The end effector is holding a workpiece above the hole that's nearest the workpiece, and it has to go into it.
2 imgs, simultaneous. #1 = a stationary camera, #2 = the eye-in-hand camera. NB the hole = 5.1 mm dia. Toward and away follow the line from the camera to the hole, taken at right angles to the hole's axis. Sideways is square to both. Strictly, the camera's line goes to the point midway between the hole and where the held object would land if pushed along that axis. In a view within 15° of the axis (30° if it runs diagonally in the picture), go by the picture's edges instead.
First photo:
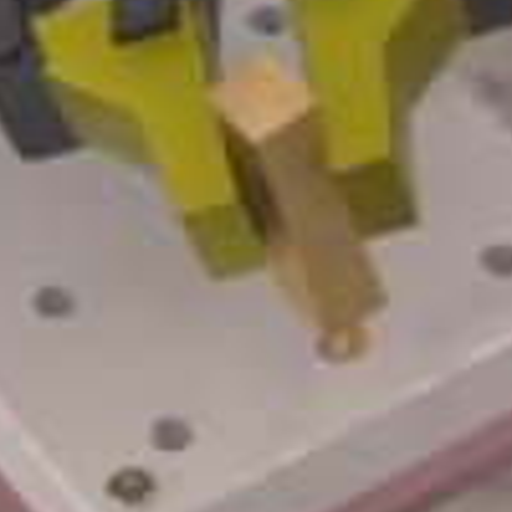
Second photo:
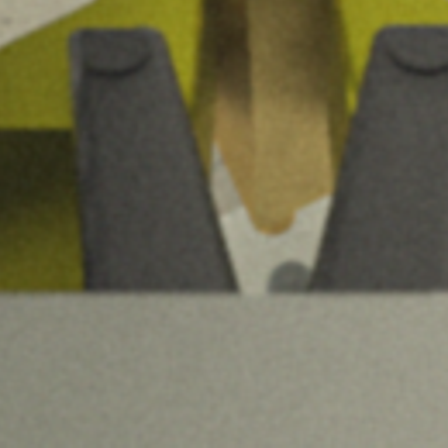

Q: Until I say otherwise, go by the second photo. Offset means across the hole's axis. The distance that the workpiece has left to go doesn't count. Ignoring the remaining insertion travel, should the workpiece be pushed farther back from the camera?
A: No.
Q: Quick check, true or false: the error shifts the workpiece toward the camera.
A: False
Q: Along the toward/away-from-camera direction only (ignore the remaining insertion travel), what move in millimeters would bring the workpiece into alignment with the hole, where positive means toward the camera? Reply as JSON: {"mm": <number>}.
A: {"mm": 4.5}
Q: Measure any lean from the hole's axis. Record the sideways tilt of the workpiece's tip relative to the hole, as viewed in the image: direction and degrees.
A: Left, 11°
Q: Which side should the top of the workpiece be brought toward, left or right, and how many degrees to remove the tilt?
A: Left, 11°
